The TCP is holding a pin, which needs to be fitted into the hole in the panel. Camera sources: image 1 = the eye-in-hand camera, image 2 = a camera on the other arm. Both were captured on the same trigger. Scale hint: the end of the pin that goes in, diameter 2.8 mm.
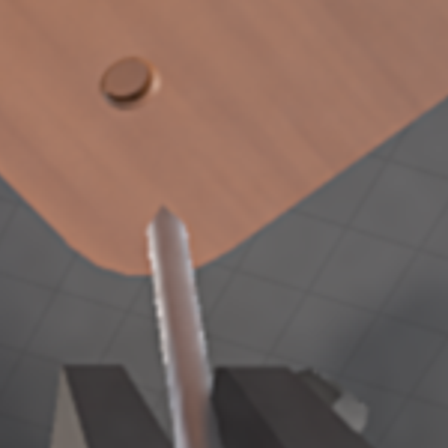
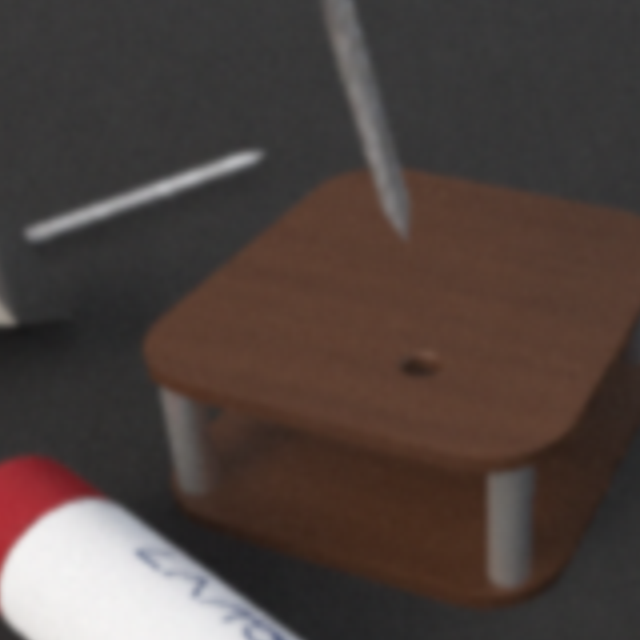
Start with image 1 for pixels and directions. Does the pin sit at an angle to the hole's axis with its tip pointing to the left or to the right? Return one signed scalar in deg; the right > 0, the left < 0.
+13
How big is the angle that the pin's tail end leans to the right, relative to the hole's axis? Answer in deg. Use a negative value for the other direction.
-13
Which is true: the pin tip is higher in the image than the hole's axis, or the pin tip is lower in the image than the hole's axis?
Lower
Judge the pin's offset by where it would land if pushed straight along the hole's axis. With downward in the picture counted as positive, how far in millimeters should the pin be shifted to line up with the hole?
-2.9 mm
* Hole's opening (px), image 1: (130, 84)
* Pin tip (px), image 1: (163, 207)
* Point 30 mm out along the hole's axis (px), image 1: (242, 246)
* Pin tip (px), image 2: (406, 239)
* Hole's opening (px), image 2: (420, 364)
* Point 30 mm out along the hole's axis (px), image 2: (411, 123)
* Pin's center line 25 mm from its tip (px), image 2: (339, 16)
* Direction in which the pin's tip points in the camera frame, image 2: [0.18, 0.73, 0.65]
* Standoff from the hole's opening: 18.4 mm
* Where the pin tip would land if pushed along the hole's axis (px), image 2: (412, 380)
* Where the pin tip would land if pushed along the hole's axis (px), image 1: (102, 112)
